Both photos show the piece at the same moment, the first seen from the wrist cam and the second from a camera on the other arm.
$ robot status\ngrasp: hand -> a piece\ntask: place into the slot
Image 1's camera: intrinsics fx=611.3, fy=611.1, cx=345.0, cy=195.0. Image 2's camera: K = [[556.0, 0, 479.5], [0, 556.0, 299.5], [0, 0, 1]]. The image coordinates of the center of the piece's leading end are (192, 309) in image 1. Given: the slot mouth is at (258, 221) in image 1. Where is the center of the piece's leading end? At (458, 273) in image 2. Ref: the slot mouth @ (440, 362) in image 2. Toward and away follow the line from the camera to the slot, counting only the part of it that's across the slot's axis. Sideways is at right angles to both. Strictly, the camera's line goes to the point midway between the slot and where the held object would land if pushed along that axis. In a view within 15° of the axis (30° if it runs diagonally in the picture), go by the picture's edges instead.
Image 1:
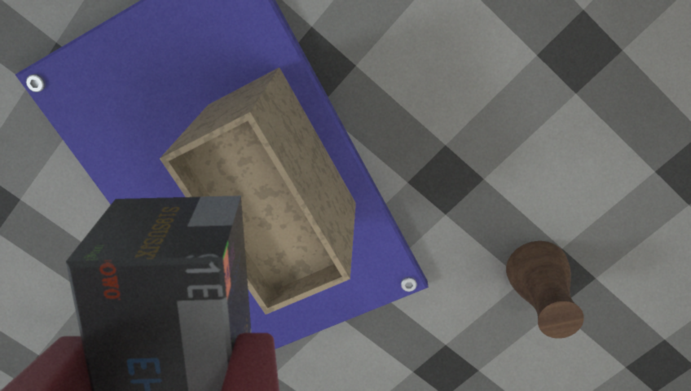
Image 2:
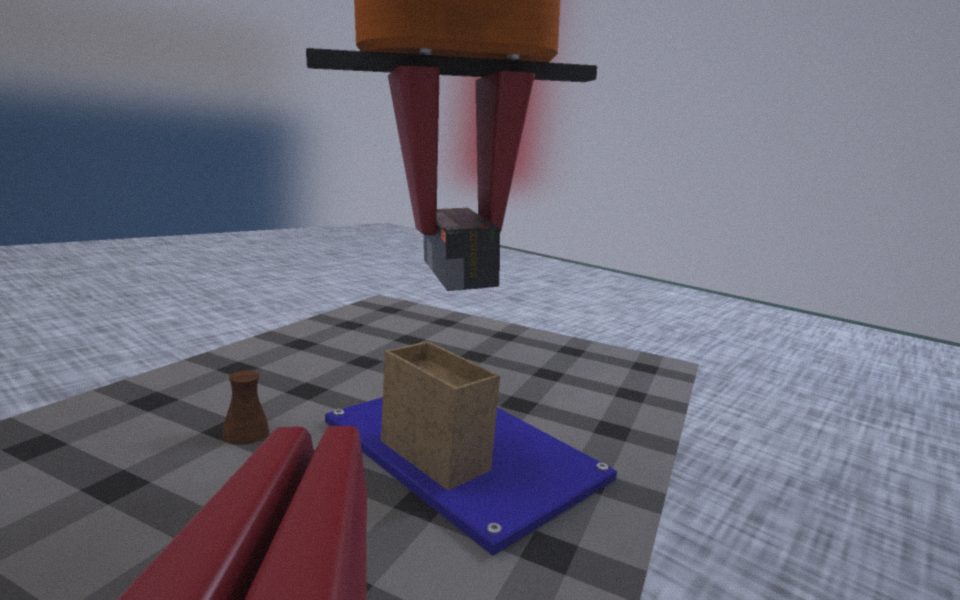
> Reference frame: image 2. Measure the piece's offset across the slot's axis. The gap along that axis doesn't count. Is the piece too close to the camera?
Yes.
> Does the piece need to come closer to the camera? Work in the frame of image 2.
No.
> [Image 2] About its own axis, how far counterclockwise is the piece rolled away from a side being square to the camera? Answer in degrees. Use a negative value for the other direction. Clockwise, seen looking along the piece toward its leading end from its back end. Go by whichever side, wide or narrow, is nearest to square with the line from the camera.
14
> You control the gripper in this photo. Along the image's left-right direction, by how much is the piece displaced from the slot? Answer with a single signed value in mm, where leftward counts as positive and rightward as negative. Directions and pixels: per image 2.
-5.6 mm
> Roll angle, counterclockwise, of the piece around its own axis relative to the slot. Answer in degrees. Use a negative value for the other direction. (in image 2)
-27
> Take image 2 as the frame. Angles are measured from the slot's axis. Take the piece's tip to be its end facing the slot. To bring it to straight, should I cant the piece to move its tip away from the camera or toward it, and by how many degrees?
Tip toward the camera, 4°
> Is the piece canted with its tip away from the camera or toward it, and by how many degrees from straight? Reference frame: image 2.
Tip away from the camera, 4°
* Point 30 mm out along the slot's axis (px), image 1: (234, 282)
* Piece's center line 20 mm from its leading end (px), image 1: (170, 375)
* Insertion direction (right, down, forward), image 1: [0.05, -0.41, 0.91]
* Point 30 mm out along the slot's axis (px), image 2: (444, 301)
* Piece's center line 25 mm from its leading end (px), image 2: (458, 218)
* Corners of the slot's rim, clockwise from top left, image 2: (389, 351), (427, 342), (495, 375), (456, 387)
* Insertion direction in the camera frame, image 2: [-0.08, 0.96, 0.26]
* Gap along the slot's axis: 44.0 mm
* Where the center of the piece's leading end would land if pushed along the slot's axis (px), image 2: (452, 364)
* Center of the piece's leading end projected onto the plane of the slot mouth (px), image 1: (238, 211)
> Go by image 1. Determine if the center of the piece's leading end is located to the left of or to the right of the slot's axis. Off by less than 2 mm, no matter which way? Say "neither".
Left
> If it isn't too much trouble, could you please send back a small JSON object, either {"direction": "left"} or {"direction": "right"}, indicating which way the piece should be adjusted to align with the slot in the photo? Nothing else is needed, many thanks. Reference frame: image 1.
{"direction": "right"}
